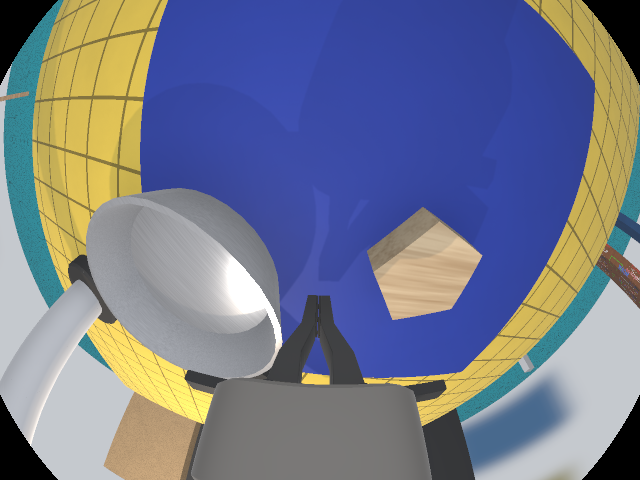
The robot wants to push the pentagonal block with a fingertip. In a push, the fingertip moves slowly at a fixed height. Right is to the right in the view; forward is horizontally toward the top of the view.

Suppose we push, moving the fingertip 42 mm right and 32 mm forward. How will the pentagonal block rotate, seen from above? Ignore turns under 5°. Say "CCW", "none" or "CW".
CW

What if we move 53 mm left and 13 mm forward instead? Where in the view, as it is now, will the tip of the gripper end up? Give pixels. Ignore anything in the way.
(233, 286)

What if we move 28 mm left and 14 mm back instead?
(276, 318)

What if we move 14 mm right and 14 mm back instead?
(339, 320)
